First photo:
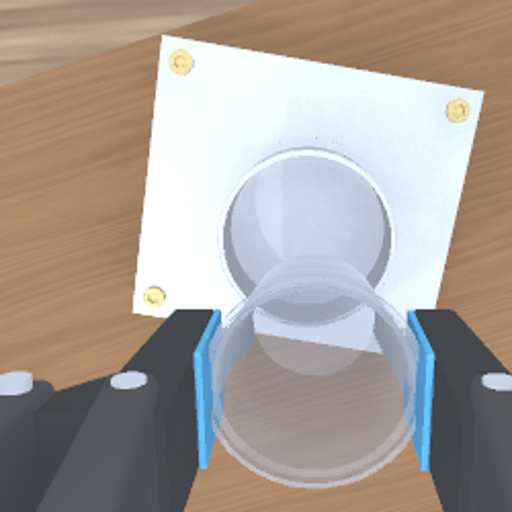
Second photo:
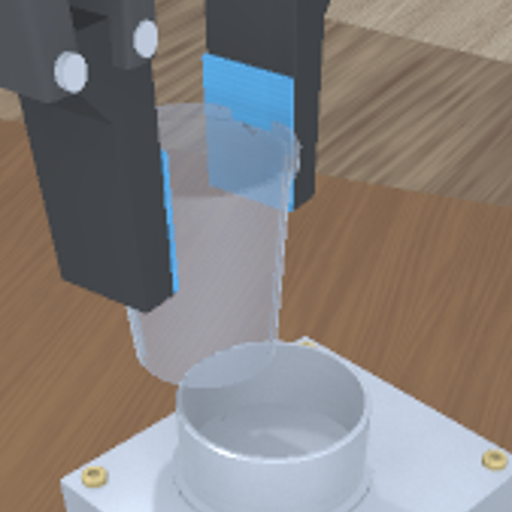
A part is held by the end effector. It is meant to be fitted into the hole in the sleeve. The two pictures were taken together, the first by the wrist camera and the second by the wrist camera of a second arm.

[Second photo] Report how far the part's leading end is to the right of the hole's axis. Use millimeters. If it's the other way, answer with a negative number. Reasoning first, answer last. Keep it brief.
Leading end at [206, 346], hole at [273, 397]
Gap along the axis ≈ 6.9 mm
Pushed straight in, it lands at [208, 373]
Its miss has a component of 64.9 px left
Scale that way ≈ 4.67 px/mm
Offset = 64.9 / 4.67 = 13.9 mm
=> -13.9
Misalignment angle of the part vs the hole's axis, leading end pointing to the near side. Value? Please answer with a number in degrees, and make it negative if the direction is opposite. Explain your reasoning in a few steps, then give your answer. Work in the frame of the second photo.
If it were straight, the part would be seen about 56° from end-on
It's seen about 57° from end-on
Its tail end leans 57 - 56 = 1° to the far side, so its leading end points to the near side
=> 1
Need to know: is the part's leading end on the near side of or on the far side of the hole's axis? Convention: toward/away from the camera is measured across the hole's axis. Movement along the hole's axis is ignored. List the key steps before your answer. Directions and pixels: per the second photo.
Leading end at [206, 346], hole at [273, 397]
Gap along the axis ≈ 6.9 mm
Pushed straight in, it lands at [208, 373]
Its miss has a component of 24.1 px to the far side
Scale that way ≈ 2.85 px/mm
Offset = 24.1 / 2.85 = 8.5 mm
=> far side
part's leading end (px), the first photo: [313, 317]
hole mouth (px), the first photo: [306, 241]
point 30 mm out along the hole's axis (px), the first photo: [306, 269]
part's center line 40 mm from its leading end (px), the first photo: [313, 386]
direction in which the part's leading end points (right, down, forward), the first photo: [0.02, -0.28, 0.96]
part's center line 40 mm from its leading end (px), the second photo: [193, 152]
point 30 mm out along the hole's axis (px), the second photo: [274, 265]
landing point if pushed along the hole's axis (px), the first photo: [313, 309]
